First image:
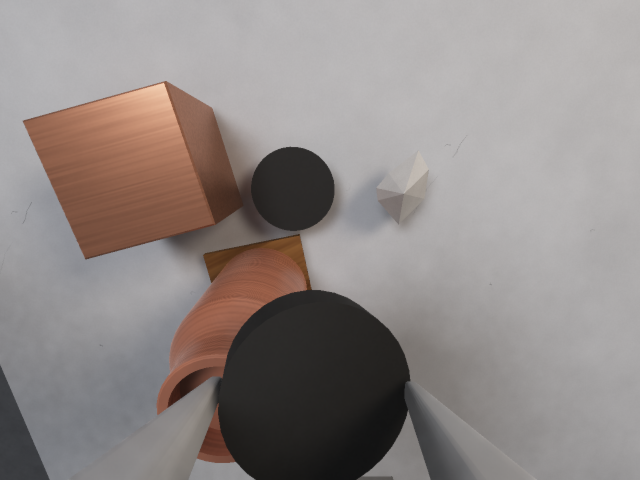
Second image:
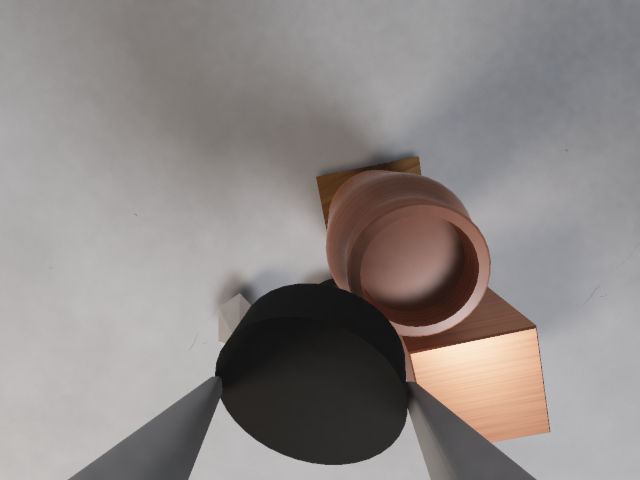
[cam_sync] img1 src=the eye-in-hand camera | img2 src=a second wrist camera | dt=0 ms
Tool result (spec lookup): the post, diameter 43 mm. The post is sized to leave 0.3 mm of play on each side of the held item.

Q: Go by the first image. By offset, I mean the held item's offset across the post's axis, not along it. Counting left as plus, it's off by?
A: -25 mm

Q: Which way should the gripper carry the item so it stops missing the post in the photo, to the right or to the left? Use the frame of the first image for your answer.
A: It should carry it to the left.

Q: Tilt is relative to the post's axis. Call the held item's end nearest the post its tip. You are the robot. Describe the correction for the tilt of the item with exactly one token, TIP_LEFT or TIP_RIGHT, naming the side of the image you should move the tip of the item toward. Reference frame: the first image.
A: TIP_RIGHT

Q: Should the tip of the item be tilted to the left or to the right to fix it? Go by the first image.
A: The tip should be tilted to the right.

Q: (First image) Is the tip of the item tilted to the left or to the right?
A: The tip is tilted to the left.

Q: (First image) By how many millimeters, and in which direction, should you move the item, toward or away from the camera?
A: 27 mm away from the camera

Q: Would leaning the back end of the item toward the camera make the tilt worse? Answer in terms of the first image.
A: Yes
